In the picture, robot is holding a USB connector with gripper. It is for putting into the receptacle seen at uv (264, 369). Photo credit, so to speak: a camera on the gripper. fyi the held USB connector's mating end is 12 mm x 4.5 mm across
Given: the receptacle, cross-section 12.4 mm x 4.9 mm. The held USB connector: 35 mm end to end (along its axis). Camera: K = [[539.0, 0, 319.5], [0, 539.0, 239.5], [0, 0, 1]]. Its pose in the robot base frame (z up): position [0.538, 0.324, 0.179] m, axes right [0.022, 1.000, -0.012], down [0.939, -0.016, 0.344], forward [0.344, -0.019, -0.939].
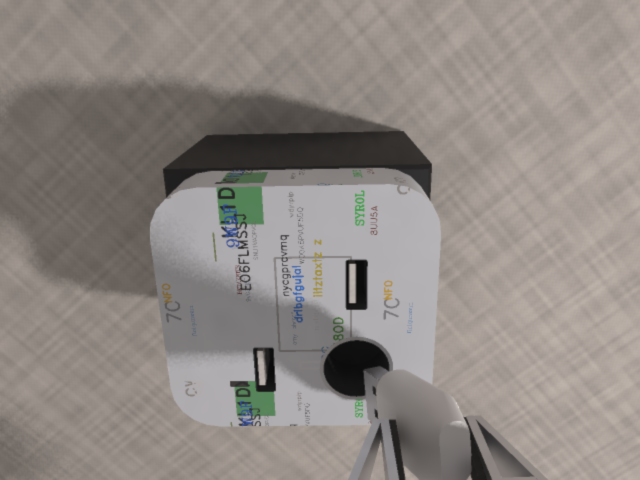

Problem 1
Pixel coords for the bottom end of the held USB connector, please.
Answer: (374, 392)
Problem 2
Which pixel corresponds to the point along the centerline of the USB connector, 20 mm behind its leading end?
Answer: (415, 423)
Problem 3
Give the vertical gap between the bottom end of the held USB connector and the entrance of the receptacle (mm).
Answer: 3.8
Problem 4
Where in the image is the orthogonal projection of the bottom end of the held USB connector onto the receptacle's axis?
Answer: (262, 379)
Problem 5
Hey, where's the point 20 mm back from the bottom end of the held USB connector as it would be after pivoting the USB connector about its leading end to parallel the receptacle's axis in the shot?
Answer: (382, 453)
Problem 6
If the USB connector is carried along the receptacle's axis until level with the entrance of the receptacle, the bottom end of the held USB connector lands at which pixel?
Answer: (372, 382)
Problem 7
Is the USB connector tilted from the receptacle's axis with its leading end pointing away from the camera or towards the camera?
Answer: away
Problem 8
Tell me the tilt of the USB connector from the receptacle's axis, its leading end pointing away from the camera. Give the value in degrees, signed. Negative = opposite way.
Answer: 18
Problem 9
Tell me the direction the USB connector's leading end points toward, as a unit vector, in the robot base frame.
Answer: [0.29, -0.33, -0.90]
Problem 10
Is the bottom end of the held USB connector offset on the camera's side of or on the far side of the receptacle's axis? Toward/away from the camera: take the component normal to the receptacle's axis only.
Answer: far side
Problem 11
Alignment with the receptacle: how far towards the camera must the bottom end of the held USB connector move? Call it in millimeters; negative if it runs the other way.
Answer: 2.9
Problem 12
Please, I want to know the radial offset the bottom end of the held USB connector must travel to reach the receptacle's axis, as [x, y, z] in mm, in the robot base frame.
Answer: [-4.0, -25.8, 0.0]
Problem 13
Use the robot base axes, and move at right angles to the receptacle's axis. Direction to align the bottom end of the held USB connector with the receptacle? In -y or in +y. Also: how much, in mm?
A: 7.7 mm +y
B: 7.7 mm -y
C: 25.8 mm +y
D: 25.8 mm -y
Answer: D
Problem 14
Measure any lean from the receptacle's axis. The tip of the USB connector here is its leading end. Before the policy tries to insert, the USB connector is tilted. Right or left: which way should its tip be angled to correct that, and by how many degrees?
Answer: Right, 19 degrees
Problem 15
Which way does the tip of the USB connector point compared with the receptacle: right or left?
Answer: Left
